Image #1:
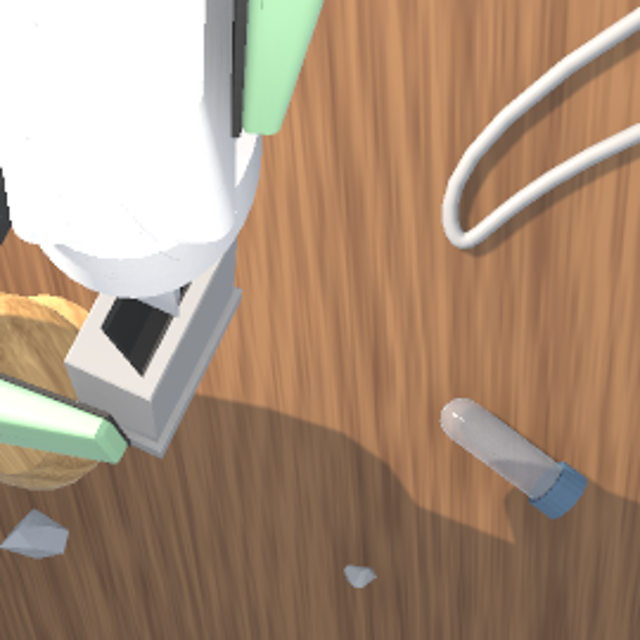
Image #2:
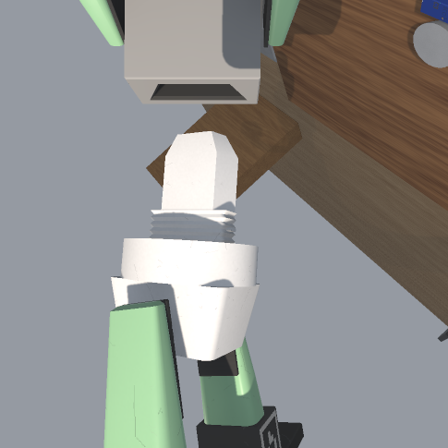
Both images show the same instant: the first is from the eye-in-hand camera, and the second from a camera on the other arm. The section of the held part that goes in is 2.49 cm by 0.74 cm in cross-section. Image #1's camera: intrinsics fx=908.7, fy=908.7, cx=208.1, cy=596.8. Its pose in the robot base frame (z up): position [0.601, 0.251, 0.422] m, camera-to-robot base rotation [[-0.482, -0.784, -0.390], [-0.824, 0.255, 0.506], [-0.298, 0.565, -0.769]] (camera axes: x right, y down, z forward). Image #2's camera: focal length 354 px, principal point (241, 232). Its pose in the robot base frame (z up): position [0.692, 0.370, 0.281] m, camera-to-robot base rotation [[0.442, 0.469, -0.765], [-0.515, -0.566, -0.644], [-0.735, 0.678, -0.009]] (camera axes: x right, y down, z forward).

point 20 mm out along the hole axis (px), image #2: (196, 158)
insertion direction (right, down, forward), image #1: [-0.01, 0.14, 0.99]
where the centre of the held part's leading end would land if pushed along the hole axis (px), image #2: (198, 96)
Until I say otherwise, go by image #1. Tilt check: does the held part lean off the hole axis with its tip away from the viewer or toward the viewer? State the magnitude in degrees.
2 degrees away
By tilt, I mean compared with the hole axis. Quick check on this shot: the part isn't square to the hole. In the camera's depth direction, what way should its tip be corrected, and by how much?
Toward the camera, 2°
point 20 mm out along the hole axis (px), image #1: (145, 237)
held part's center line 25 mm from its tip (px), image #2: (192, 215)
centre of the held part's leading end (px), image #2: (198, 135)
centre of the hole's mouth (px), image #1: (151, 294)
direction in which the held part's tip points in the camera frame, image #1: [0.06, 0.11, 0.99]
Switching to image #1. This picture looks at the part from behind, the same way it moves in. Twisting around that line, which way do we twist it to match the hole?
Clockwise.
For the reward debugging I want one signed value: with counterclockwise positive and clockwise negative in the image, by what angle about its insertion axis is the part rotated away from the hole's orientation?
24°
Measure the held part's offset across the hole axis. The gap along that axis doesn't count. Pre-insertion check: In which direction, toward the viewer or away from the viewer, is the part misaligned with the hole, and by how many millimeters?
Toward the viewer, 1.2 mm
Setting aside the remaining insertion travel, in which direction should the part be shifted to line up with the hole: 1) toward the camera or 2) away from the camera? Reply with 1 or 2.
2
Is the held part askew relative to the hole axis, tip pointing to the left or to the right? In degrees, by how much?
4 degrees right
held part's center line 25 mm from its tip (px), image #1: (145, 186)
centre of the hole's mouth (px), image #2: (196, 92)
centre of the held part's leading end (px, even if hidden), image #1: (163, 266)
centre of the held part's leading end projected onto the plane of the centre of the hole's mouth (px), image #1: (165, 299)
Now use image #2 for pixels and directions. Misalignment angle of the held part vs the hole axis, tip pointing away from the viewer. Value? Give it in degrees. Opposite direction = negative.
2
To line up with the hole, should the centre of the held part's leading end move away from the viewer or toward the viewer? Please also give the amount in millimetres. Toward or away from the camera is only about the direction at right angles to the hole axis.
2.8 mm toward
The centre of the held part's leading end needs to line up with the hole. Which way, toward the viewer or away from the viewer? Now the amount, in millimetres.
2.8 mm toward
